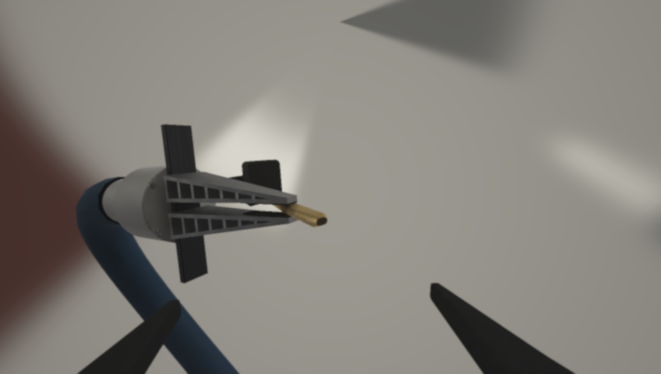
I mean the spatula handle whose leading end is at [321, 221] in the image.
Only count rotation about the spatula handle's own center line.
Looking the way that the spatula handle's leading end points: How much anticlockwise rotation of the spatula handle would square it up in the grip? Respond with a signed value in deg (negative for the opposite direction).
8
